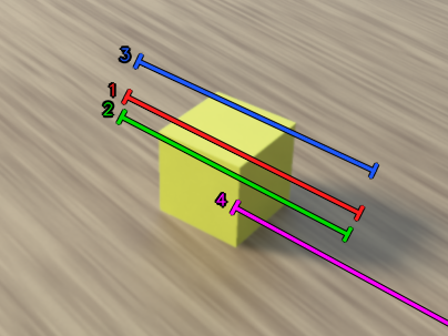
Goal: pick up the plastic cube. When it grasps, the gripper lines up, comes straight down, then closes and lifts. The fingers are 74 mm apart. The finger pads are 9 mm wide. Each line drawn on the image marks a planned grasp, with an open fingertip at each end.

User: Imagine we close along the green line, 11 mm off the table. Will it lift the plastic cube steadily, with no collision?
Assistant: Yes
